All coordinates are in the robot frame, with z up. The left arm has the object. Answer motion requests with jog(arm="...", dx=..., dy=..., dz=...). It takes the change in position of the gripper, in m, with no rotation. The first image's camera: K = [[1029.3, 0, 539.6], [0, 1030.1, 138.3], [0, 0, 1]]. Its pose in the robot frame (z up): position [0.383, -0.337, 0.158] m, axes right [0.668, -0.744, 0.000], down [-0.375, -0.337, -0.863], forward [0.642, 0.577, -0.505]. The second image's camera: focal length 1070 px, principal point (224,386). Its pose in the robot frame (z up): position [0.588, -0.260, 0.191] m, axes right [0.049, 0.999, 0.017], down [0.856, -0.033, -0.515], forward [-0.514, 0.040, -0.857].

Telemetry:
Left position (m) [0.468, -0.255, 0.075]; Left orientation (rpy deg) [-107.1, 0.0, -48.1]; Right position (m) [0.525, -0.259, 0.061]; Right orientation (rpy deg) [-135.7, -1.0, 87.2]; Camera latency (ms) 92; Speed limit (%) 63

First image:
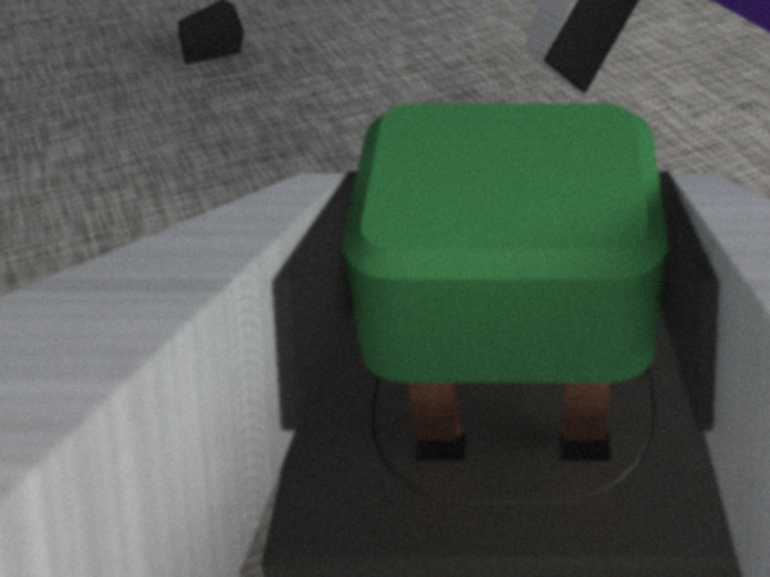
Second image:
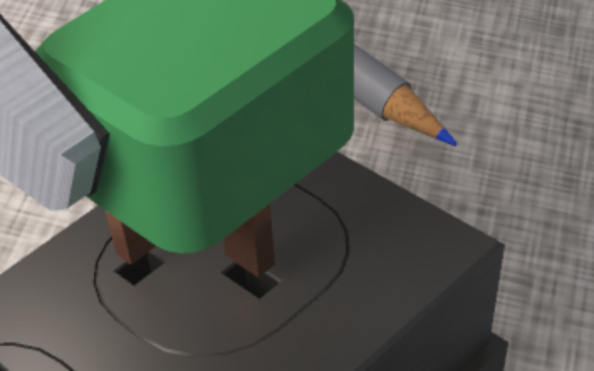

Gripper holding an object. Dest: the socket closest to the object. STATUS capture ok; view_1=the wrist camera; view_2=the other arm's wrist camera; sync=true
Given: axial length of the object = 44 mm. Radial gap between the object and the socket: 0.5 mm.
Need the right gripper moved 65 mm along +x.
jog(arm="right", dx=0.065, dy=0.000, dz=0.000)
